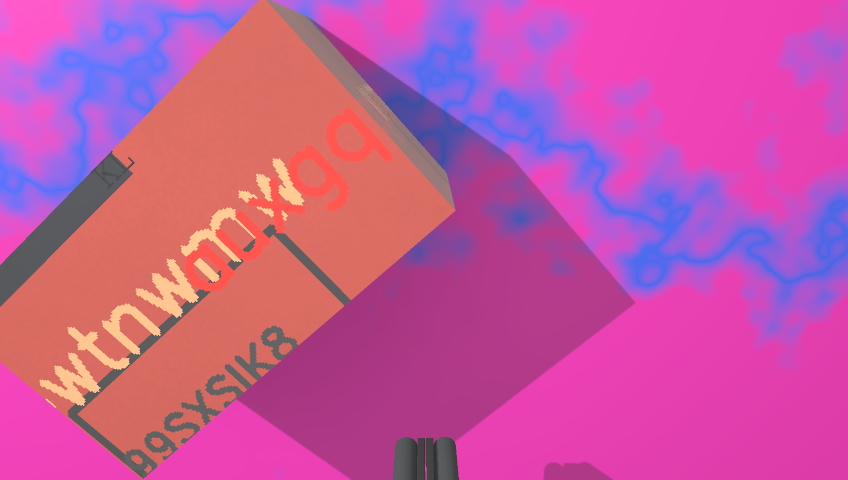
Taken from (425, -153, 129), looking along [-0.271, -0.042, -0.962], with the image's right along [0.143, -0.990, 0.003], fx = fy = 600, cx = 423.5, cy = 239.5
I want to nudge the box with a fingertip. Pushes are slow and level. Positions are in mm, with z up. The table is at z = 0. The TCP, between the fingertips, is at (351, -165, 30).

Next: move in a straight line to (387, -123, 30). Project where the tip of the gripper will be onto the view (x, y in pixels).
(220, 270)

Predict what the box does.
It slides along with almost no turn.
